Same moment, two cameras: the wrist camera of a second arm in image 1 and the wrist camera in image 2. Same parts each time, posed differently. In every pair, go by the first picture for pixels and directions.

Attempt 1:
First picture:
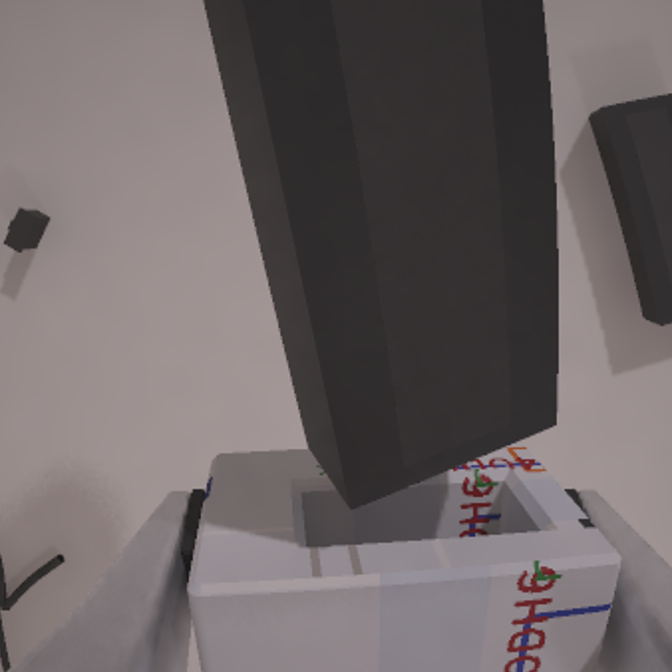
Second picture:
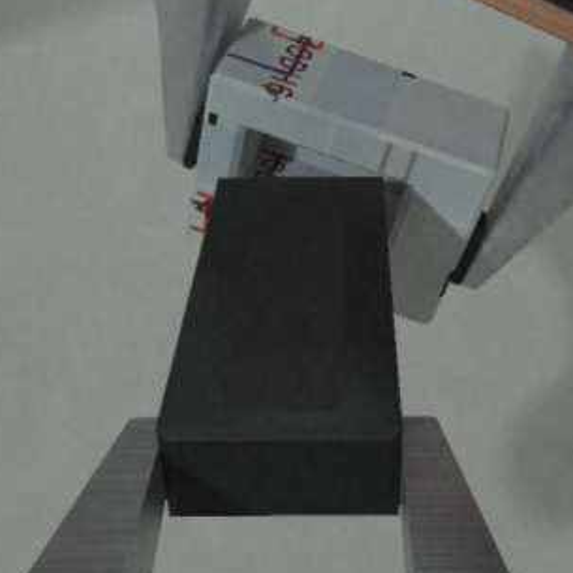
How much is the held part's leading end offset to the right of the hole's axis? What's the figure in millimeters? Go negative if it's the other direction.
2.1
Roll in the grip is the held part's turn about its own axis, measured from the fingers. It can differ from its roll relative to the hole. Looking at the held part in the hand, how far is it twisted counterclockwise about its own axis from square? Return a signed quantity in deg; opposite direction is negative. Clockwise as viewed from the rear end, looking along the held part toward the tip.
0
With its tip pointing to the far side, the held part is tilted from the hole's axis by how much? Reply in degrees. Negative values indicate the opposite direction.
15
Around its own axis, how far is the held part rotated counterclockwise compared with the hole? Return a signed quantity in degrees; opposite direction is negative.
16
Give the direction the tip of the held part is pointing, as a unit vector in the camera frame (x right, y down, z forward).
[0.16, 0.76, 0.63]

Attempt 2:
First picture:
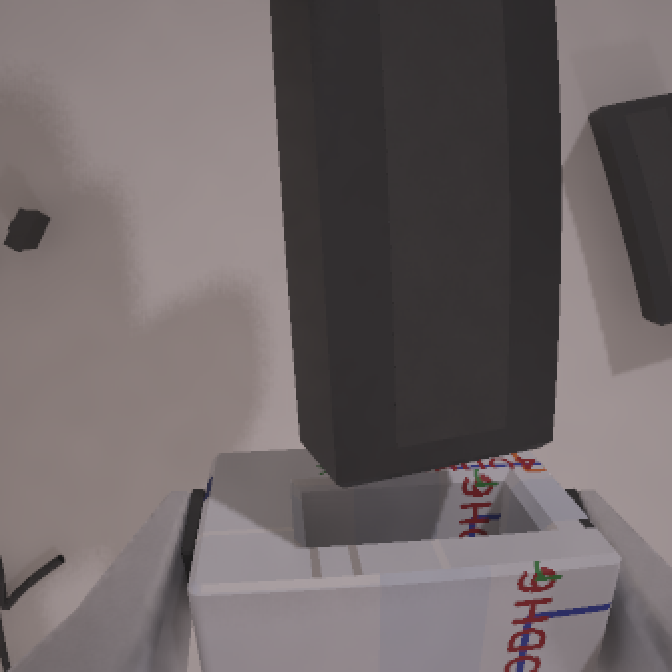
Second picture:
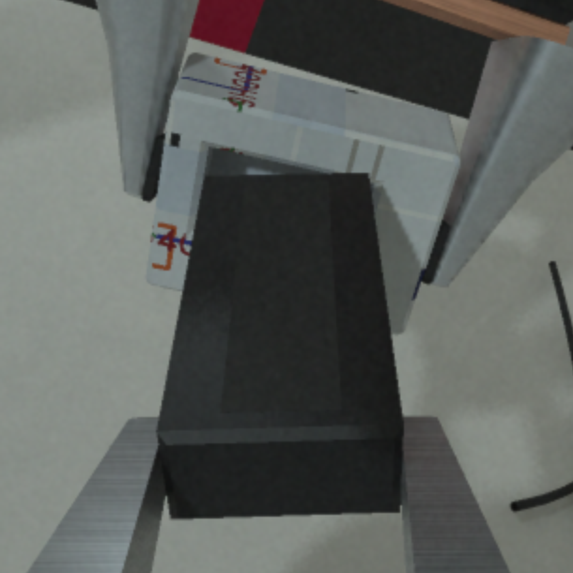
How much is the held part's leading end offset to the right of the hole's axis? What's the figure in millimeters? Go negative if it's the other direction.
1.1
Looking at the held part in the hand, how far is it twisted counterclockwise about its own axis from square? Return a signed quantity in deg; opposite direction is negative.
0
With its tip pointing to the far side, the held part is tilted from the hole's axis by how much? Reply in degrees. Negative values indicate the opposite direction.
1
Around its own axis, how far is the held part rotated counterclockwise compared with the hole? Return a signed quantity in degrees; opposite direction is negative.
14
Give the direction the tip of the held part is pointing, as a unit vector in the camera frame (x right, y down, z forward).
[0.05, 0.91, 0.42]

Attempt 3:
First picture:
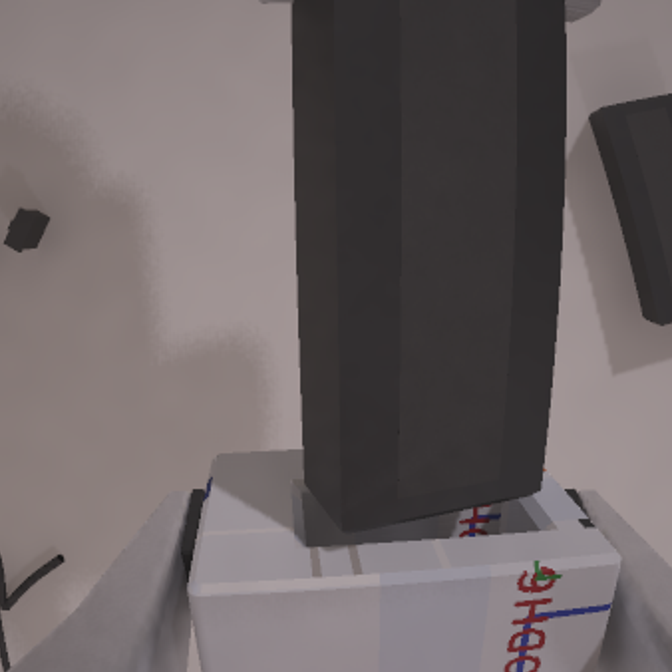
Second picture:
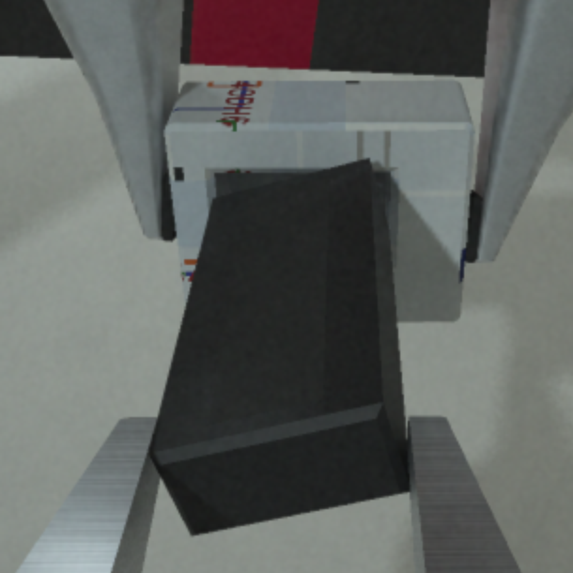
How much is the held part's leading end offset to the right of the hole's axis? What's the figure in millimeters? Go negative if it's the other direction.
0.9
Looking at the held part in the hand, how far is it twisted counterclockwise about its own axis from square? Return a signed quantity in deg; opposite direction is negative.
15
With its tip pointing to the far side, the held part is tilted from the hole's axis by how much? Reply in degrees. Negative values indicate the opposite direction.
0
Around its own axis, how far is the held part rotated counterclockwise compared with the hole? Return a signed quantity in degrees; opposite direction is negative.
15
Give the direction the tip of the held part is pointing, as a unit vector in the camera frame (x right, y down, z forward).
[0.01, 0.91, 0.42]
